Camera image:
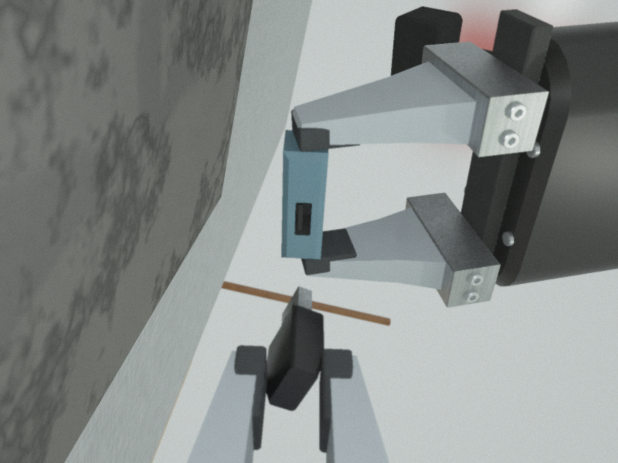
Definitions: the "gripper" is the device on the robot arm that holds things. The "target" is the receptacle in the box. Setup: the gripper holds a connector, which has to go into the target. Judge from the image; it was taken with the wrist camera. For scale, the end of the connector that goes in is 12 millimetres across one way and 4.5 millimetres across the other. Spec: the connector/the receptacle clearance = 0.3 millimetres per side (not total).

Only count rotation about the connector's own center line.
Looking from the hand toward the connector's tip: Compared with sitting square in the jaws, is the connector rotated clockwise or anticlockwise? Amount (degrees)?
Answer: 22° clockwise
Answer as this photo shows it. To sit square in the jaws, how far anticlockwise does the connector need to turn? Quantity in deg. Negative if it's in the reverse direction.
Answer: 22
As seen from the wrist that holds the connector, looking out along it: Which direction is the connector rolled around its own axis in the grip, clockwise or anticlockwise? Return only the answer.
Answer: clockwise
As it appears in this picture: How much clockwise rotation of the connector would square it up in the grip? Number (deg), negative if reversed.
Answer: -22
